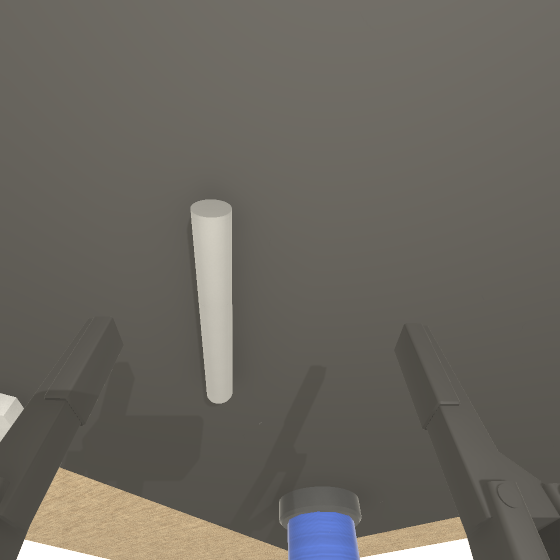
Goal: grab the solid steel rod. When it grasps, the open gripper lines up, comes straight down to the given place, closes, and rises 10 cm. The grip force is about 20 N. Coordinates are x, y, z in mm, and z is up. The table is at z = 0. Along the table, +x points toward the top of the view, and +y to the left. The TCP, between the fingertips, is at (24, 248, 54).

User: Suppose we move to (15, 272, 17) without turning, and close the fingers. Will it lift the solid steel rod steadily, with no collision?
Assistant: No.

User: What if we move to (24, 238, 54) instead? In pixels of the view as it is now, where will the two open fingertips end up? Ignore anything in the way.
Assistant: (146, 331) and (425, 336)

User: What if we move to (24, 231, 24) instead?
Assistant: (185, 278) and (415, 284)
